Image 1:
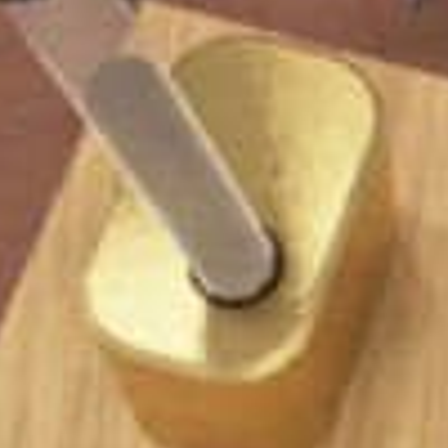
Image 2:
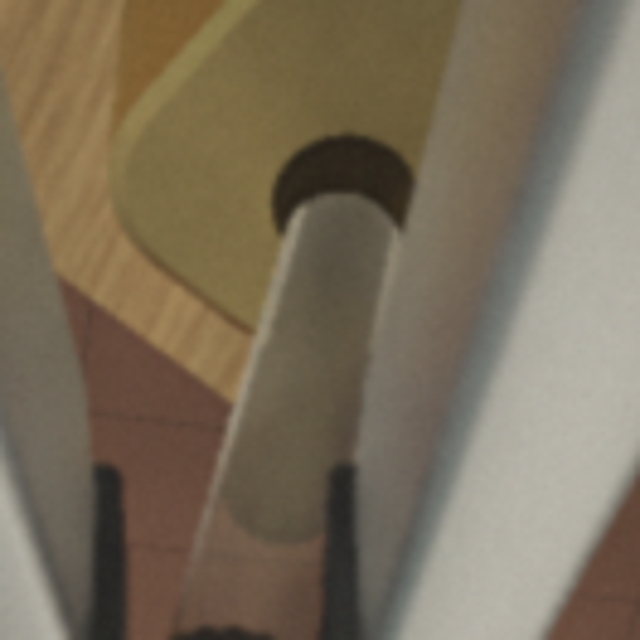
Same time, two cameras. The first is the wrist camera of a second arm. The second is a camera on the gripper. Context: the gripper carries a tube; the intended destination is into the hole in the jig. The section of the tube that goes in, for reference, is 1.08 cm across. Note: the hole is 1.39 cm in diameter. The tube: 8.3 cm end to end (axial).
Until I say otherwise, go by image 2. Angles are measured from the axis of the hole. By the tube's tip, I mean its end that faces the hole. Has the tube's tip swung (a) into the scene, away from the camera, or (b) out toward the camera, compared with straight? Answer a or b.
a
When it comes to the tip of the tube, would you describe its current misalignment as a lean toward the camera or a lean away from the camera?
Away
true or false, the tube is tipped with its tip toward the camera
false
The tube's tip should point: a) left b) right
a
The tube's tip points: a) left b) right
b
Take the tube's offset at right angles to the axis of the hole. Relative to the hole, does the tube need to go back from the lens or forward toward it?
Forward toward the lens, 2.2 mm.
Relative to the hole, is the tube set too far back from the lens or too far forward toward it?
Too far back from the lens, 2.2 mm.
